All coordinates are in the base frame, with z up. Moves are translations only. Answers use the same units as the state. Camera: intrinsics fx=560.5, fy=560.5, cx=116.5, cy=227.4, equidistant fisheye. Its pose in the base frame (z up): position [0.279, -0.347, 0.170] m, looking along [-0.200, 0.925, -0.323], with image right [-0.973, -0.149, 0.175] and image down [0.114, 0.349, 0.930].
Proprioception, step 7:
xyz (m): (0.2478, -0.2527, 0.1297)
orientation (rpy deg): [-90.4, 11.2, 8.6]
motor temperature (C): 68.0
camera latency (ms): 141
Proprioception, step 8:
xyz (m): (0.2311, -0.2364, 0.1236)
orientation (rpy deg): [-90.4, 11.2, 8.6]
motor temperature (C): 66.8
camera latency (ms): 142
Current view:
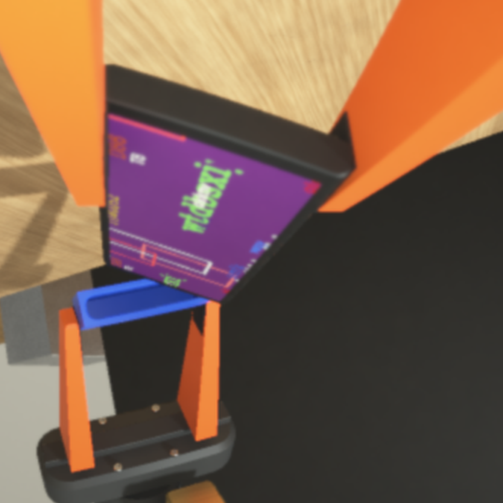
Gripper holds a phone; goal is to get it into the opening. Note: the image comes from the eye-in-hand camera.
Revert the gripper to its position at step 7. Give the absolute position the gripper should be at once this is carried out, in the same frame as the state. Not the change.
(0.2478, -0.2527, 0.1297)
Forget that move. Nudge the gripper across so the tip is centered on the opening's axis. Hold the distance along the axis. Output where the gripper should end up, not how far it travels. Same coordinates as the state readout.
(0.2355, -0.2358, 0.1290)
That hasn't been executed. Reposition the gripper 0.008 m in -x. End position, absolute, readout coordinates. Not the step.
(0.2231, -0.2364, 0.1236)
